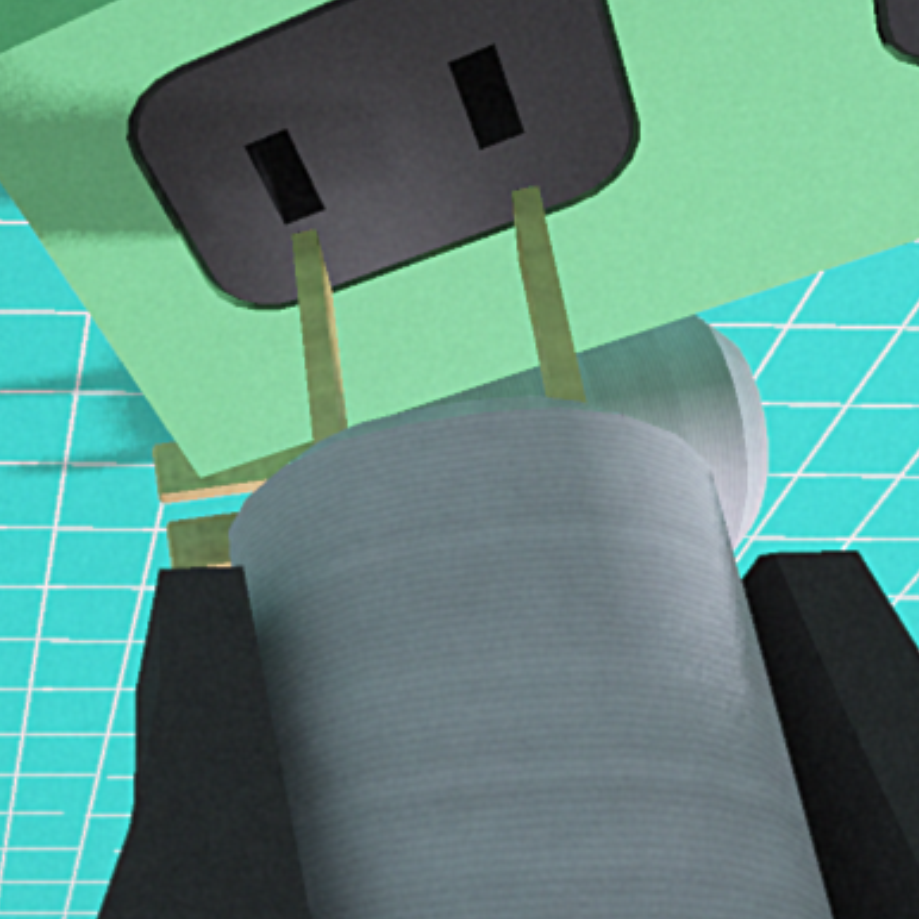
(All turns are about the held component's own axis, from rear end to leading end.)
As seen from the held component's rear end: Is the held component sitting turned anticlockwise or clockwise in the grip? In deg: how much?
20° anticlockwise
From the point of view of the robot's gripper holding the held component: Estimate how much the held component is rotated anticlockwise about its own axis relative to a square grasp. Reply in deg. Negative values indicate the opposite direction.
20
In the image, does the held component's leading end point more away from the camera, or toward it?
away
